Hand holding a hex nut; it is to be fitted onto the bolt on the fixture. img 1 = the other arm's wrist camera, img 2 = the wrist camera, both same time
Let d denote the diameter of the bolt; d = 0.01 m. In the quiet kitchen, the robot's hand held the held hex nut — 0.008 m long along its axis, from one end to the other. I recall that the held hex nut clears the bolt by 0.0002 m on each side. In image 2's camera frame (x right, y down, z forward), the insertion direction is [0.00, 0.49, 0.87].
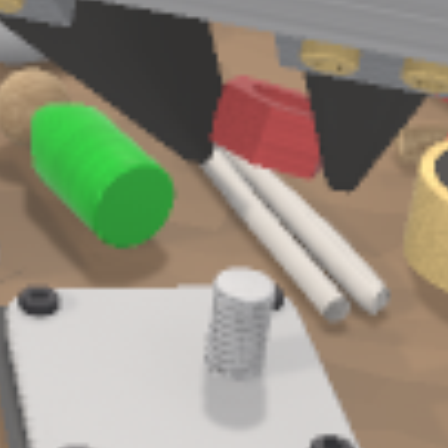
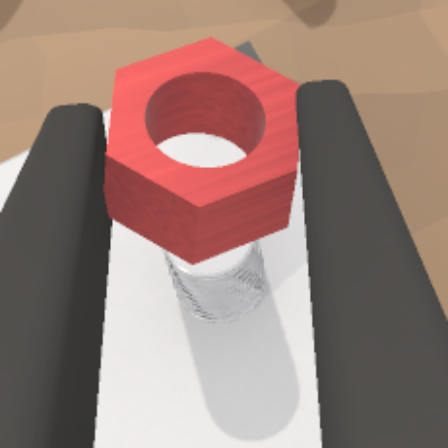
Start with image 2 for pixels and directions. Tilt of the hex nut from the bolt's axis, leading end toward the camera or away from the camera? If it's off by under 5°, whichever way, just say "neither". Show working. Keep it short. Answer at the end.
Leading end at [198, 179]
10 mm back along its center line: [206, 107]
If it were straight, that would be at [188, 134]
The difference has a component of 24.3 px away from the camera
At about 10.93 px/mm, that's 24.3 / 10.93 = 2.2 mm
Its rear end leans asin(2.2 / 10) = 13° that way, so its leading end points toward the camera
Final answer: toward
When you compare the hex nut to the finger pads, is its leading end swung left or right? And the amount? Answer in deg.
left, 10°
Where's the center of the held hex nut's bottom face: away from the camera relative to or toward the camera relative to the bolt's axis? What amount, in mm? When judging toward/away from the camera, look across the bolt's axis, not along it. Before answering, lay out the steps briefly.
Image 2: leading end at [198, 179], bolt at [208, 230]
Image 1: leading end at [265, 155], bolt at [245, 283]
Let g be the gap along the axis, d the offset away from image 2's camera, and s the offset to the right in image 2
s ≈ 0.2 mm
In image 2 it looks 4.5 mm out along the axis: 0.36 g + 0.93 d = 4.5
In image 1 it looks 18.5 mm out along the axis: 0.86 g + 0.51 d + 0.02 s = 18.5
Solving: g = 24.2 mm, d = -4.5 mm
Final answer: toward, 4.5 mm
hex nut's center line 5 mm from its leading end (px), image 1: [277, 122]
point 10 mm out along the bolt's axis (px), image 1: [253, 226]
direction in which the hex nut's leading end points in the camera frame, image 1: [-0.32, 0.85, 0.42]
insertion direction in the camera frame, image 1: [-0.11, 0.77, 0.63]
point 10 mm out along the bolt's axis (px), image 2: [199, 194]
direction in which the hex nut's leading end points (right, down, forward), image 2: [-0.14, 0.70, 0.70]
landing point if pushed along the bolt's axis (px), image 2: [219, 270]
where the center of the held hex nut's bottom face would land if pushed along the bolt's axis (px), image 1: [245, 298]
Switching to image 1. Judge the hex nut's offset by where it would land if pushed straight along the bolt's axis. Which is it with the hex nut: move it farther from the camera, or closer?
Move it farther from the camera, 4.3 mm.
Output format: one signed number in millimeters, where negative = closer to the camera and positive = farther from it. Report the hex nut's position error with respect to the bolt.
-4.3
